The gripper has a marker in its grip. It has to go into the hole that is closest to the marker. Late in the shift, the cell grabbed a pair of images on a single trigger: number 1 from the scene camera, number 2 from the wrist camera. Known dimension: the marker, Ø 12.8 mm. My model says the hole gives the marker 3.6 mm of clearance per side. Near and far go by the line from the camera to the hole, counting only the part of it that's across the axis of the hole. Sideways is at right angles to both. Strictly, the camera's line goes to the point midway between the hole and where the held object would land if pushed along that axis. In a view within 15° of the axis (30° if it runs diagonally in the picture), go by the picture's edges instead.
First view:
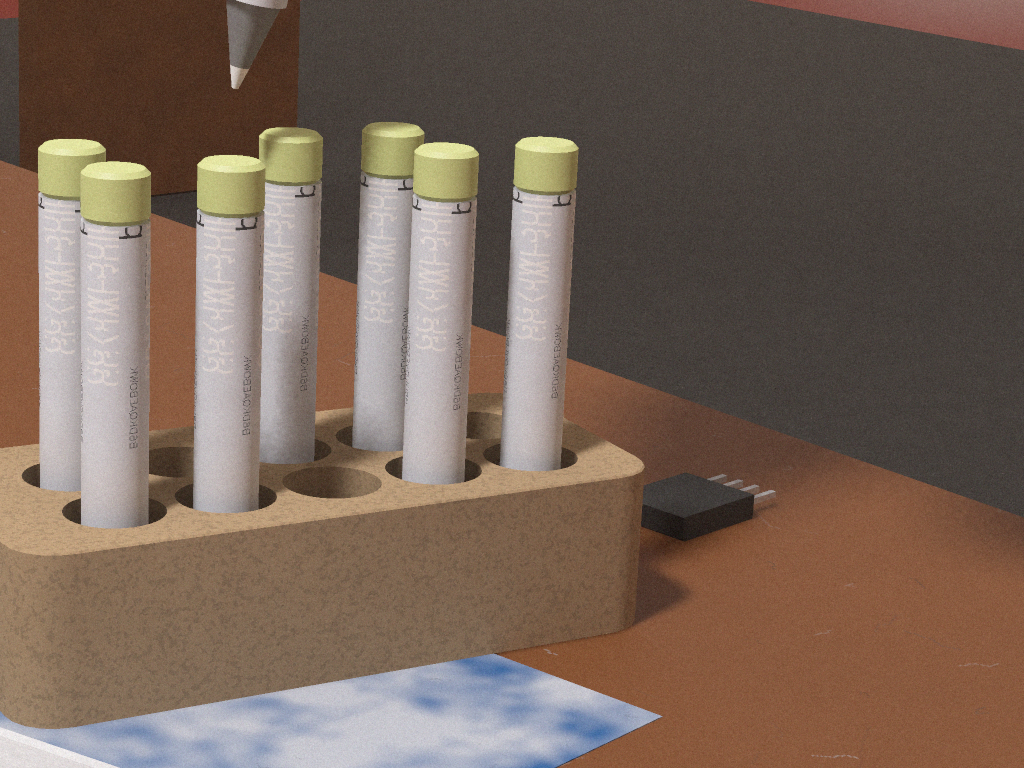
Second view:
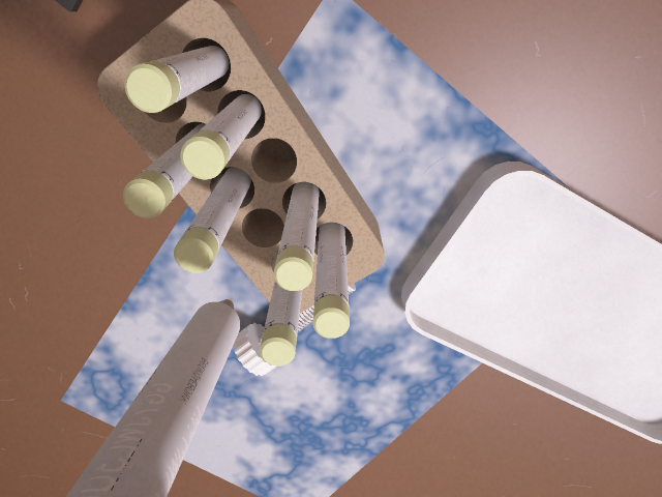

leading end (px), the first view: [235, 88]
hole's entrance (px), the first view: [180, 461]
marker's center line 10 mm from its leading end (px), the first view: [245, 38]
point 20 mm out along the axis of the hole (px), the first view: [181, 367]
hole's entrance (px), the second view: [263, 228]
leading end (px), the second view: [230, 299]
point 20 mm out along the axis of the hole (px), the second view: [257, 247]
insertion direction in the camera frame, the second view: [0.01, -0.45, 0.89]
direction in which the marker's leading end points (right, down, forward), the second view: [0.01, -0.27, 0.96]
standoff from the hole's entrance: 77 mm
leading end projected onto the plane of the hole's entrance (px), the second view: [263, 208]
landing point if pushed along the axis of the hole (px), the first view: [228, 465]

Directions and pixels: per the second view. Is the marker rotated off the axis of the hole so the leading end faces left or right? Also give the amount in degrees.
4° right

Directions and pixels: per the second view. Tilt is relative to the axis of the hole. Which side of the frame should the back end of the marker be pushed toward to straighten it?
Right

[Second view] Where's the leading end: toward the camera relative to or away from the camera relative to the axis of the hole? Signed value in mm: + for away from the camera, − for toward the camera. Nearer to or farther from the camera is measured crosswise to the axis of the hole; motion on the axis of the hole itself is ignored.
-10

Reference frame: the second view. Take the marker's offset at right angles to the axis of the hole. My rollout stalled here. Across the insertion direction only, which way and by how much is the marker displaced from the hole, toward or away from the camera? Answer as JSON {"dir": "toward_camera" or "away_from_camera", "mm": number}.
{"dir": "toward_camera", "mm": 10}

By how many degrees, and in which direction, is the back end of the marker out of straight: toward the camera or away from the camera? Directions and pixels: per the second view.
10°, toward the camera

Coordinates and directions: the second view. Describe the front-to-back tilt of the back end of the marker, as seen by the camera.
Leaning toward the camera

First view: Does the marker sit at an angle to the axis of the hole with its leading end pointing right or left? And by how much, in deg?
11° left

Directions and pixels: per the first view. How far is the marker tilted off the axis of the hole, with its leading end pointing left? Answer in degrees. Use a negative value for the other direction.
11
